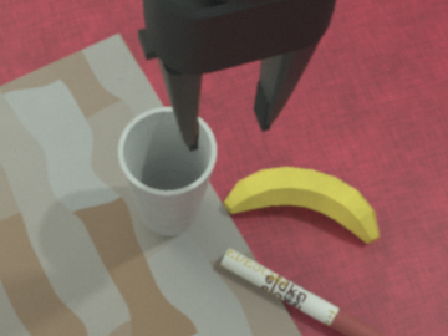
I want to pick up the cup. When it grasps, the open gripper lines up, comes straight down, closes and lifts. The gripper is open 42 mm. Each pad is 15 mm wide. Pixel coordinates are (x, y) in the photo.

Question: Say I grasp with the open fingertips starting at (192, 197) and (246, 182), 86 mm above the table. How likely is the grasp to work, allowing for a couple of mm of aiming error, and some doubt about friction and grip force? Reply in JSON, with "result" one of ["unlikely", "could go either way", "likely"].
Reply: {"result": "unlikely"}
